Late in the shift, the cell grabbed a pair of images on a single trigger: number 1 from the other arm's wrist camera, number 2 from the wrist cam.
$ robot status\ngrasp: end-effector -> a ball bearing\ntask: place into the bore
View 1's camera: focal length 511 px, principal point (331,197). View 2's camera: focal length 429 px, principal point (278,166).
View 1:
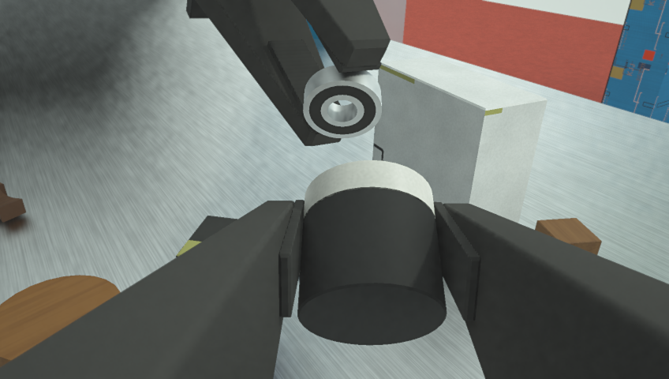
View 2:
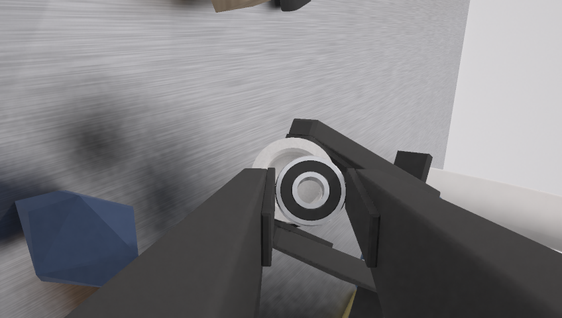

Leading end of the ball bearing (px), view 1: (342,111)
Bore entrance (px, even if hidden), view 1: (368,201)
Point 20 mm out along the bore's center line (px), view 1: (366,139)
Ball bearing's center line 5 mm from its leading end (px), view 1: (342,97)
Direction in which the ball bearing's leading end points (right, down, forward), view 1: [-0.02, 0.80, -0.59]
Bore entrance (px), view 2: (293,179)
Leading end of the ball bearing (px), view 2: (309,193)
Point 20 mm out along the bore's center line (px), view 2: (294,168)
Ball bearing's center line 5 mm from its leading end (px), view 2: (310,190)
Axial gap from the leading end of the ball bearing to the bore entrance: 23.5 mm
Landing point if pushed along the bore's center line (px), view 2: (305,202)
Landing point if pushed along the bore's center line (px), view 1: (341,184)

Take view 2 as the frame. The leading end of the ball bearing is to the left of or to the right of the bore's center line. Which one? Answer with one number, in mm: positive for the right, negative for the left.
4.3

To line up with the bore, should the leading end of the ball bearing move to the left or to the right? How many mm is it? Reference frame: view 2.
Left, 4.3 mm

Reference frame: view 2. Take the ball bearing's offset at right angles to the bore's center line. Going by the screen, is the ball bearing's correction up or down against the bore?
The correction is up on the screen.

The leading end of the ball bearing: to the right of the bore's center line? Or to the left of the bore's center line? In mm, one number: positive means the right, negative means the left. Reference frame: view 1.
-6.1

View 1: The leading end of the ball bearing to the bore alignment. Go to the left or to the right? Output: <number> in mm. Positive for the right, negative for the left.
6.1
